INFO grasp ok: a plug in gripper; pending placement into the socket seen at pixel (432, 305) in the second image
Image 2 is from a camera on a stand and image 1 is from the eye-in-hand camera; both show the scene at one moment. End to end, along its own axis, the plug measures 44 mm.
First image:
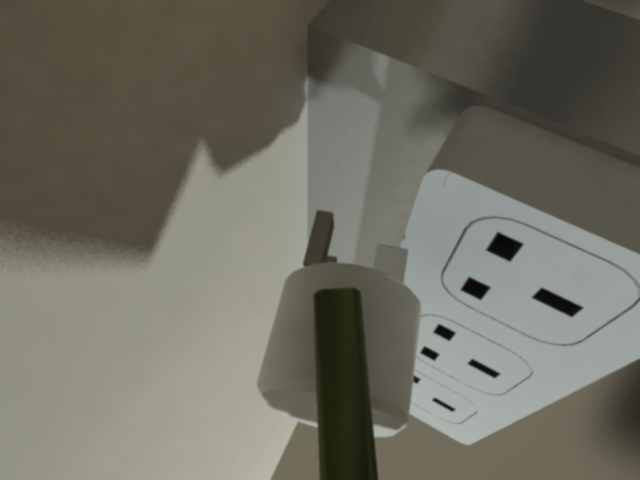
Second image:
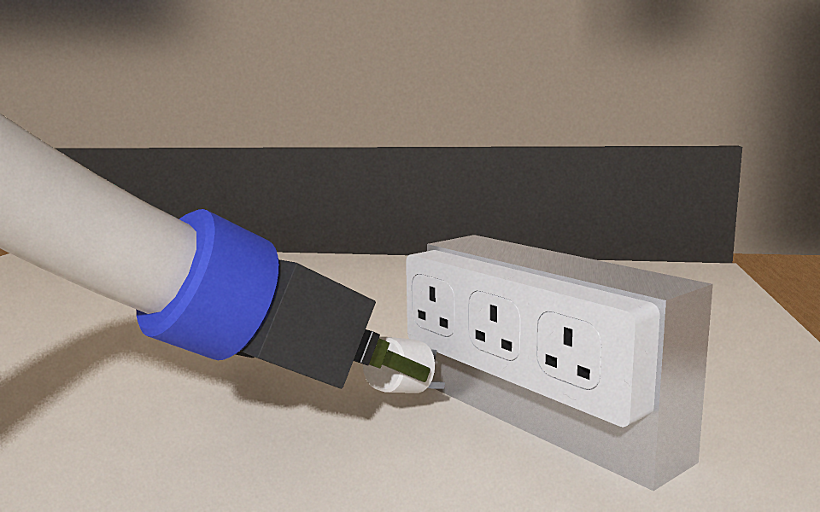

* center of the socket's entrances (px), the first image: (526, 287)
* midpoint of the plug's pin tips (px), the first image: (364, 245)
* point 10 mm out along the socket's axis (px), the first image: (512, 322)
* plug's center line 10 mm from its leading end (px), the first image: (357, 278)
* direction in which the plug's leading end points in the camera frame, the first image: [0.21, -0.84, 0.49]
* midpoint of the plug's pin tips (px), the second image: (432, 366)
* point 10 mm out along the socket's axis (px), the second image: (420, 308)
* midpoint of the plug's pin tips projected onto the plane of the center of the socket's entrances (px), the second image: (439, 364)
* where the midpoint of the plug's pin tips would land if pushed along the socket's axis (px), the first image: (374, 228)
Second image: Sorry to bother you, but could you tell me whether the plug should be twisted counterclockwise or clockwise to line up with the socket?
Clockwise
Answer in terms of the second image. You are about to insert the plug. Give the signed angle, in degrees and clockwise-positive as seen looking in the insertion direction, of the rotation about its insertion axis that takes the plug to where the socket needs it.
+5.2°
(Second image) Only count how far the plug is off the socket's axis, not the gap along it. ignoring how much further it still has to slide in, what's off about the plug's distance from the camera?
it's too far
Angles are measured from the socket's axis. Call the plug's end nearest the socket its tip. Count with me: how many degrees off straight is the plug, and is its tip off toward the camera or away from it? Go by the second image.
8.0 degrees, away from the camera.
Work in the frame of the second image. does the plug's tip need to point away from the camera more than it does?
no
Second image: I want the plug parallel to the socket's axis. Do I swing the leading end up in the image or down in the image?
up
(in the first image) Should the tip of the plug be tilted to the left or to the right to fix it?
The tip should be tilted to the right.
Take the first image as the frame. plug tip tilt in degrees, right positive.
-17.7
